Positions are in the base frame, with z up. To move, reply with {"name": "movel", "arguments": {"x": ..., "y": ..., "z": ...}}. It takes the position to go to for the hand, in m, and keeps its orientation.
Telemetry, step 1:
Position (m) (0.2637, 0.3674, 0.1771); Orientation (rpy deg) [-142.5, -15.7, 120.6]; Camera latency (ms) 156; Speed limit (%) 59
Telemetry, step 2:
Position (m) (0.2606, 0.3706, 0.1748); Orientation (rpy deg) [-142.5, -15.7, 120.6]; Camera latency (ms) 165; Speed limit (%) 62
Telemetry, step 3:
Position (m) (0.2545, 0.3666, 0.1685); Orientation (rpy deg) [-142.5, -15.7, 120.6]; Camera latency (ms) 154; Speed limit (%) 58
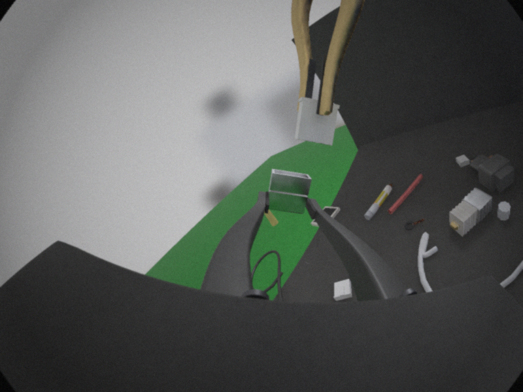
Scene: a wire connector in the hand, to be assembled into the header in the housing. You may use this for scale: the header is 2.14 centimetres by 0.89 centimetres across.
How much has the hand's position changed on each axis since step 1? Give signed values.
(-0.0092, -0.0008, -0.0086)
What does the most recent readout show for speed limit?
58%
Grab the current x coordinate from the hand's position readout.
0.2545
